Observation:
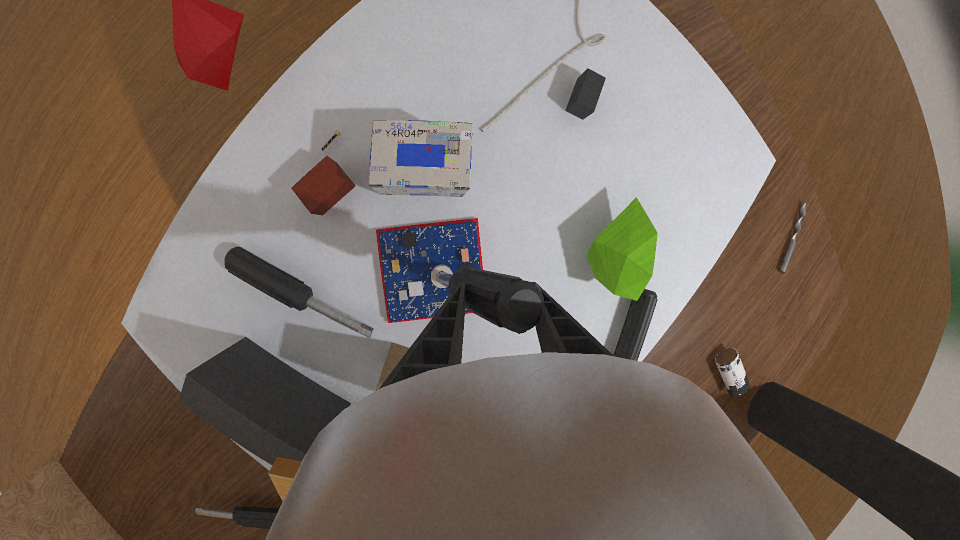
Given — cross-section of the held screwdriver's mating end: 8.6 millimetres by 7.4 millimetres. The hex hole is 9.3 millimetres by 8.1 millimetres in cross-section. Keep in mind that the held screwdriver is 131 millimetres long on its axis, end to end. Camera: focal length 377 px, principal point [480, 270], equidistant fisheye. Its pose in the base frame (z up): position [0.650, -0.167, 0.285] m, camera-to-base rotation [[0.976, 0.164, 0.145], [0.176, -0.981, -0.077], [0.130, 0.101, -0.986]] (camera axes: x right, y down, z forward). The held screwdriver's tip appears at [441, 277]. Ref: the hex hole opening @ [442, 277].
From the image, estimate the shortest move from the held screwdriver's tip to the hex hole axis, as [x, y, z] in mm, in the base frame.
[0.7, 0.3, 0.0]

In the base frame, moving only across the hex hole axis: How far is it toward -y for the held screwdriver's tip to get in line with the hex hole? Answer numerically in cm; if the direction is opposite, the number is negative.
0.0

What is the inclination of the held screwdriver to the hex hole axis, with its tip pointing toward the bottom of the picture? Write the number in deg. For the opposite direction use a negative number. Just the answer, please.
2

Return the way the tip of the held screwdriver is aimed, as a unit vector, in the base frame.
[-0.20, -0.07, -0.98]

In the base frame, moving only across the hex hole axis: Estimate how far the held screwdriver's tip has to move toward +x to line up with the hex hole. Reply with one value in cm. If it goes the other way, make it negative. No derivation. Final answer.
0.1

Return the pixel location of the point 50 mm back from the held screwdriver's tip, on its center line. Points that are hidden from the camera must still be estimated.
[461, 285]

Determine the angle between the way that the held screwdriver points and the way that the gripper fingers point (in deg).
24°

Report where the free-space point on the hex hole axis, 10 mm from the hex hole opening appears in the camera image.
[442, 278]

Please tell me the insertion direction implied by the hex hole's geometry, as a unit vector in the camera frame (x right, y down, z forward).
[-0.13, -0.10, 0.99]

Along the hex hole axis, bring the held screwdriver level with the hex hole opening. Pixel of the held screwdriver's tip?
[441, 277]

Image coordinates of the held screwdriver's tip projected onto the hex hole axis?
[442, 277]

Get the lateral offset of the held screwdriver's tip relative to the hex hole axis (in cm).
0.1 cm
